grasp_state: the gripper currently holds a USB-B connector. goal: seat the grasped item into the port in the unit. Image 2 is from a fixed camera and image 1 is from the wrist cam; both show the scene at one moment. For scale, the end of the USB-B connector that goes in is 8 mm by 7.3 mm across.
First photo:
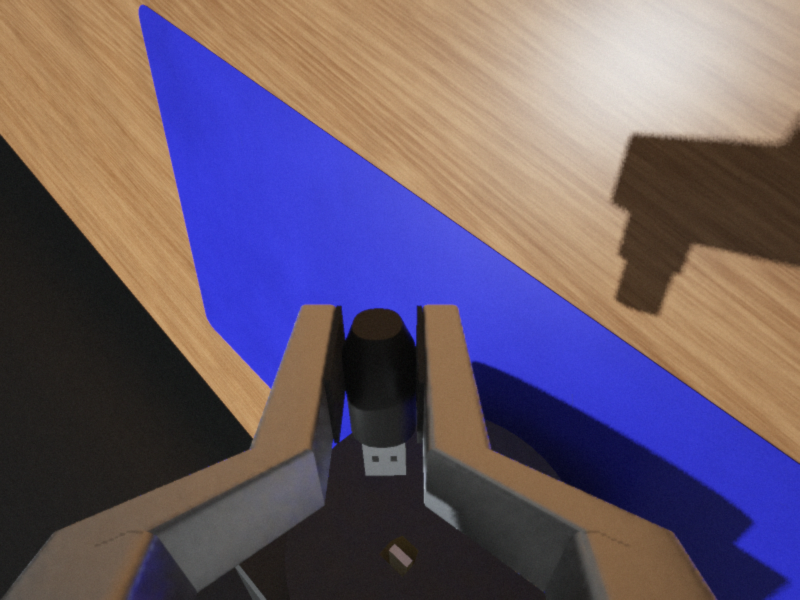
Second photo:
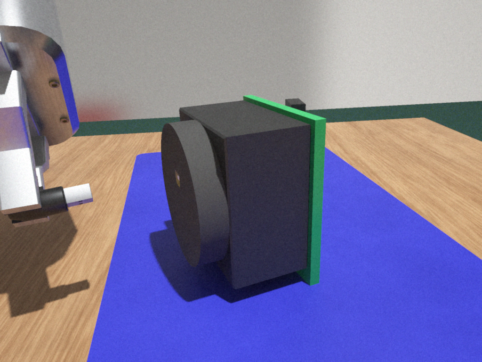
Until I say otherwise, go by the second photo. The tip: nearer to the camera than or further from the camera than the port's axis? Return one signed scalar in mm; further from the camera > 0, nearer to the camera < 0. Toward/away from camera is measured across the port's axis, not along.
-2.5

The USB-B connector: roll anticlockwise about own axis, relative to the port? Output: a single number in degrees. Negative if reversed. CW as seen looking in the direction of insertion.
42.2

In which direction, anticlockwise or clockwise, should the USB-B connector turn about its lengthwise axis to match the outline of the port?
Clockwise

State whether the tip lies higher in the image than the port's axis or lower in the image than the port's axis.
Higher

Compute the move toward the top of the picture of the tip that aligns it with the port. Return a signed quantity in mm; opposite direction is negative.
-0.8

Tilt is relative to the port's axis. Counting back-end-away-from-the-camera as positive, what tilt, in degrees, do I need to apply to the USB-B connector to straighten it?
1.9 degrees
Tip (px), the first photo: [386, 460]
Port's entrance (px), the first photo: [400, 554]
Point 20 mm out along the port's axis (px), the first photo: [400, 517]
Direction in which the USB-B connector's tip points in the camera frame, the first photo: [0.02, 0.80, 0.61]
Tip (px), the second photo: [91, 193]
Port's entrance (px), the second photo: [177, 178]
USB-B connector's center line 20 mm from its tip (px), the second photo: [47, 202]
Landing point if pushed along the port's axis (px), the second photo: [178, 177]
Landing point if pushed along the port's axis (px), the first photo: [390, 553]
